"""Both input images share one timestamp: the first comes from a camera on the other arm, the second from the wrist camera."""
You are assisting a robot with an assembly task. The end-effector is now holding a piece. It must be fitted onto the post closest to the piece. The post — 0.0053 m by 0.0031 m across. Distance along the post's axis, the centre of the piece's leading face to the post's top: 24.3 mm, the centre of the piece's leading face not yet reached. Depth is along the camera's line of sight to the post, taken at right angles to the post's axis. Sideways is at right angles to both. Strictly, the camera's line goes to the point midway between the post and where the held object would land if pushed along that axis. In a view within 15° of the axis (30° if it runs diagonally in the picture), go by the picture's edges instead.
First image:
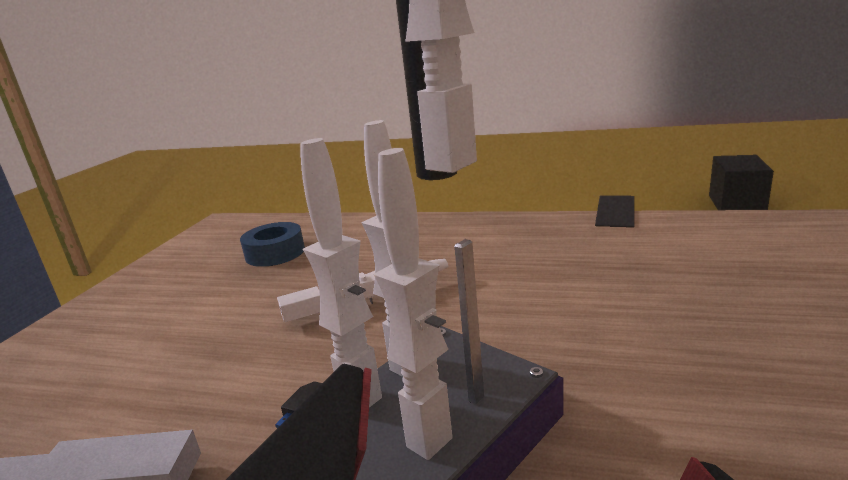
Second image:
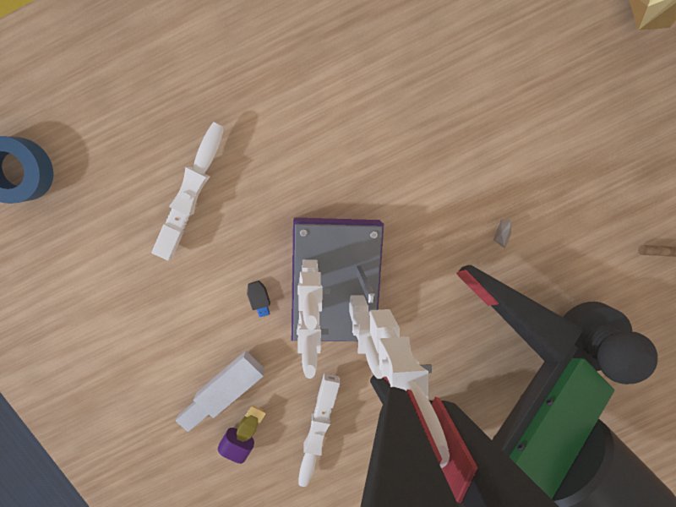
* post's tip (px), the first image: [463, 241]
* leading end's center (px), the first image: [451, 165]
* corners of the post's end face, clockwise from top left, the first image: [455, 243], [464, 238], [470, 239], [461, 245]
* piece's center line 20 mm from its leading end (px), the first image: [445, 91]
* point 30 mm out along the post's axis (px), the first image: [454, 142]
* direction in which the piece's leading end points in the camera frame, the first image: [0.11, 0.91, 0.40]
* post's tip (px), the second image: [371, 298]
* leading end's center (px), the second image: [380, 321]
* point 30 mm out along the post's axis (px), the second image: [381, 320]
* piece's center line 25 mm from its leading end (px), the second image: [390, 344]
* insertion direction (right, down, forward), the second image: [-0.06, -0.23, 0.97]
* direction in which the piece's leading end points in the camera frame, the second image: [-0.06, -0.23, 0.97]
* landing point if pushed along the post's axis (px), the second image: [372, 303]
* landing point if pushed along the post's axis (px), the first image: [458, 245]
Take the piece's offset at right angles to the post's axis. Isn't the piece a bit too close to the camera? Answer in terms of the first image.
Yes
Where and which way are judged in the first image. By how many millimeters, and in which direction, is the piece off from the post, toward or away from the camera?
2.3 mm toward the camera
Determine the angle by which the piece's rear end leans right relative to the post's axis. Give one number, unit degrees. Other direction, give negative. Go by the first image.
0
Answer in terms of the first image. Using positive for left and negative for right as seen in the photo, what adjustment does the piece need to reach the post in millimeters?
-1.5 mm
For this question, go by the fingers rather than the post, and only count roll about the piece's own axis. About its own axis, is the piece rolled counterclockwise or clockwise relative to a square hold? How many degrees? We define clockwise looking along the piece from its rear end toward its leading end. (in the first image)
21° counterclockwise
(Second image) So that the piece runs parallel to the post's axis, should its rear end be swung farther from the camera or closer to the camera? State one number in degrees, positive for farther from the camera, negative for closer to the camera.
0
